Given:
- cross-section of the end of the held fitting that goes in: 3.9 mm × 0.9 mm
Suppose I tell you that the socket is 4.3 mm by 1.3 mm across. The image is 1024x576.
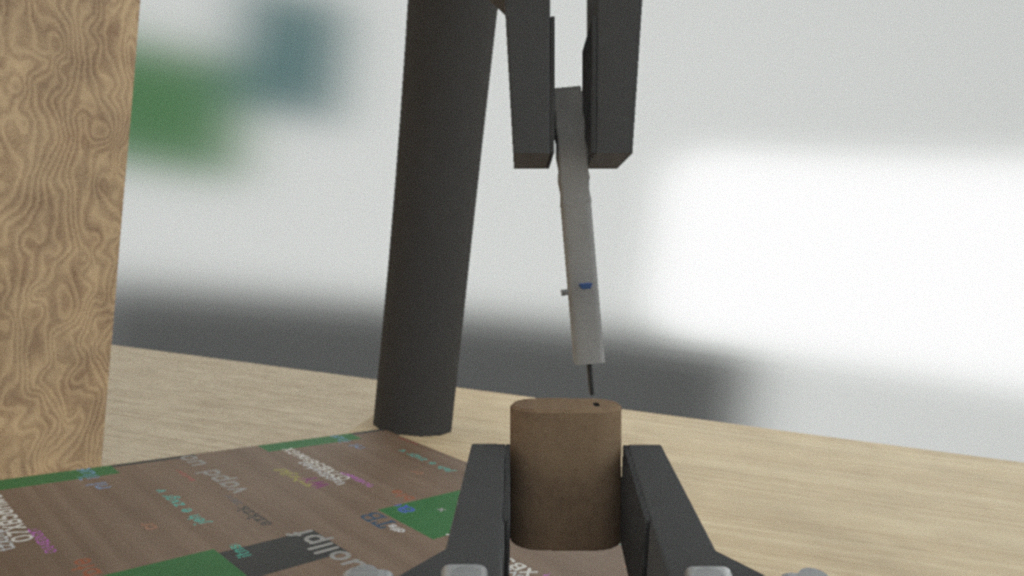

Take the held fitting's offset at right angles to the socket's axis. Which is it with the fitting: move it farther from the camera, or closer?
Move it closer to the camera, 2.5 mm.
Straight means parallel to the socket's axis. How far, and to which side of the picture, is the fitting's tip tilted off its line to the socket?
5.2° to the right
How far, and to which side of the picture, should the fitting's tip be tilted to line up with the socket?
5.2° to the left
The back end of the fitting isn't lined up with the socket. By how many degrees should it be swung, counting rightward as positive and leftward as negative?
+5.2°
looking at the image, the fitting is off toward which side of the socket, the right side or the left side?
the left side
